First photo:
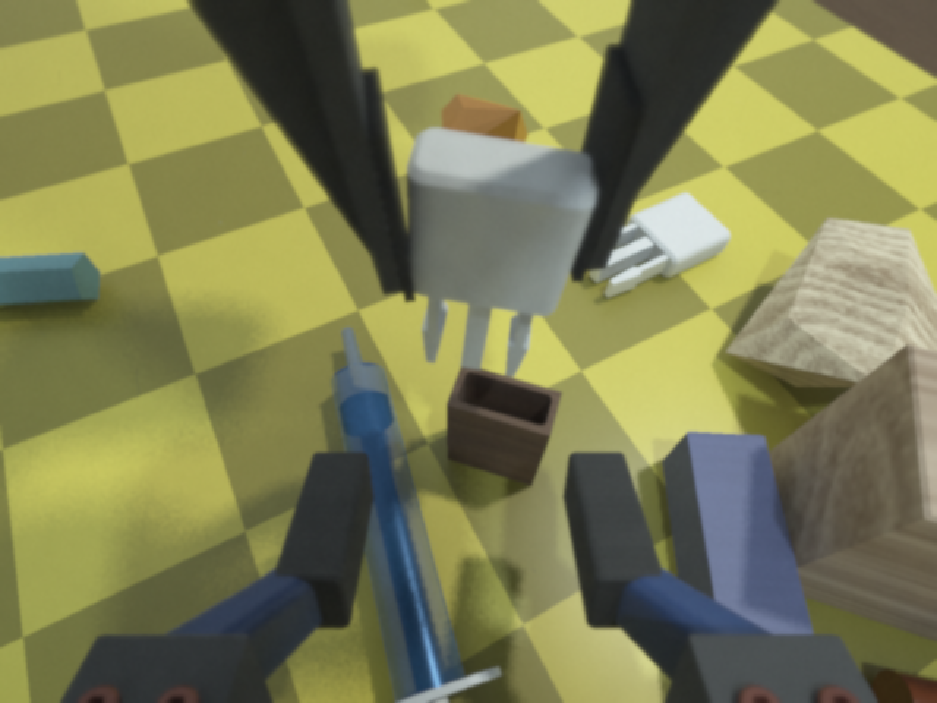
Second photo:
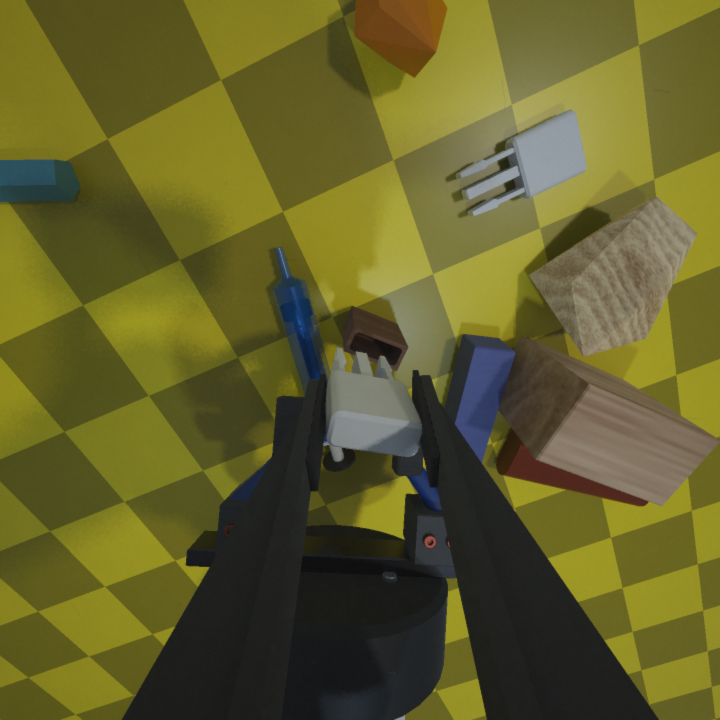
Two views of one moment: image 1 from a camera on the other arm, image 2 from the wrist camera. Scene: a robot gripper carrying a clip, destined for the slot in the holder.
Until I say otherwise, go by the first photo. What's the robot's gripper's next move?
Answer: Swing the clip's tail end 3° left, pivoting on its tip. Twist it 9° clockwise, as seen from its tail end. Shift the clip 7.3 mm right. Then guide it straight in.

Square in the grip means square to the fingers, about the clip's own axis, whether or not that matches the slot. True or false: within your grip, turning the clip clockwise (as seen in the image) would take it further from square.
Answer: True

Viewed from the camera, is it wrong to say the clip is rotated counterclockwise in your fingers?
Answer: Yes

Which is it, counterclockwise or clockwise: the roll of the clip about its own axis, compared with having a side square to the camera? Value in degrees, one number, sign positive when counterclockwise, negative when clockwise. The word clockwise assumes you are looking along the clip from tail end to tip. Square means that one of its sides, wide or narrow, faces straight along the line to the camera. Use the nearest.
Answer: 0
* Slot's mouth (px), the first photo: [504, 398]
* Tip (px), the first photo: [472, 353]
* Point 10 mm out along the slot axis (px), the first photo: [509, 374]
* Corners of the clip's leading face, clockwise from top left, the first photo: [432, 331], [518, 346], [514, 377], [425, 361]
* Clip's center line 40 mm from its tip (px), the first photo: [500, 188]
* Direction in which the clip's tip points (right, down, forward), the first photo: [-0.08, 0.51, 0.85]
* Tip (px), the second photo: [358, 361]
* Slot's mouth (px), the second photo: [375, 349]
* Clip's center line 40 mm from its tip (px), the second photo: [374, 427]
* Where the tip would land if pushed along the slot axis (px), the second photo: [357, 345]
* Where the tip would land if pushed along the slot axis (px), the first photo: [470, 393]

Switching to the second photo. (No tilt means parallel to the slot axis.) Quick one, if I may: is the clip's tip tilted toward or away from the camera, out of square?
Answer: Toward
